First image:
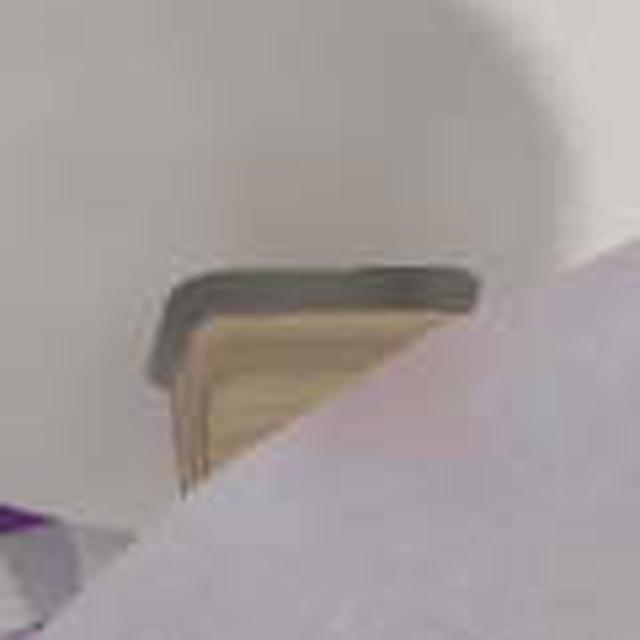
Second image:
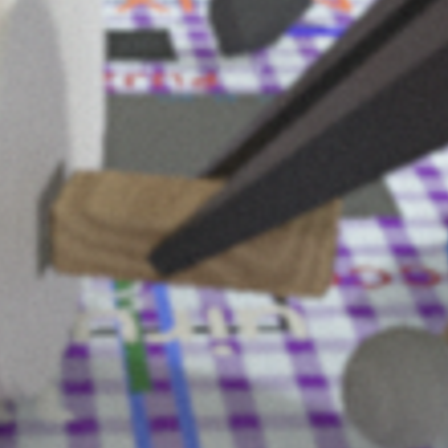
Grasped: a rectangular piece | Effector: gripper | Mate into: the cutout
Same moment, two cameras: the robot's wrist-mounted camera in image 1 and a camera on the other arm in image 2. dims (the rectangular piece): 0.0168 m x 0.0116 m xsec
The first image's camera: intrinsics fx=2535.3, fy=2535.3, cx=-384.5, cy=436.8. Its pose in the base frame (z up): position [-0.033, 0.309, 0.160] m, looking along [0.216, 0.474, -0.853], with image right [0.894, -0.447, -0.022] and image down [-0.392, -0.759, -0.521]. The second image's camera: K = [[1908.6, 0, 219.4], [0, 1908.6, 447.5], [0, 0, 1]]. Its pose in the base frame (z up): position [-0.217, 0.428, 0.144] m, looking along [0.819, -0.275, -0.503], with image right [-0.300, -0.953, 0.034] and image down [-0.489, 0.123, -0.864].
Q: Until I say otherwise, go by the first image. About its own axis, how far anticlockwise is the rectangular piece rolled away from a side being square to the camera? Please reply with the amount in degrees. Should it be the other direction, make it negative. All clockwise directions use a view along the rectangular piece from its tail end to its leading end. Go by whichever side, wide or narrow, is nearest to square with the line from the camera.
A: -17
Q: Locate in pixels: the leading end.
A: (313, 352)
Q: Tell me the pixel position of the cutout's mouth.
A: (310, 332)
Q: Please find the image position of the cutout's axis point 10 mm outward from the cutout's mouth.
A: (334, 471)
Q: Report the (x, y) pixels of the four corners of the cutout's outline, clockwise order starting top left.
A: (174, 270), (494, 265), (435, 389), (139, 394)
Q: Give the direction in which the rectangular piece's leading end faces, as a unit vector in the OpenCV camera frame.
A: [0.00, -0.85, 0.52]
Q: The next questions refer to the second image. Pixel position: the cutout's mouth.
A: (51, 219)
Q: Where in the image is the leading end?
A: (61, 220)
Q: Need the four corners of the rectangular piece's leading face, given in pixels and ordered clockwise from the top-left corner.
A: (71, 173), (71, 229), (50, 268), (49, 210)
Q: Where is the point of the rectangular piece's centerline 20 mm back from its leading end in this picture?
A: (192, 232)
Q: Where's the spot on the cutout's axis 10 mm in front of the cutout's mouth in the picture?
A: (116, 225)
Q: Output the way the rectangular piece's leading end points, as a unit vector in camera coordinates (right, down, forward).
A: [-0.99, -0.11, 0.12]
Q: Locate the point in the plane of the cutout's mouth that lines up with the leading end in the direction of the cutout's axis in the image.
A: (51, 219)
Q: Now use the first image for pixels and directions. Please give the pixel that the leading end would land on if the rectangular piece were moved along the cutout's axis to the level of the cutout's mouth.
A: (310, 332)
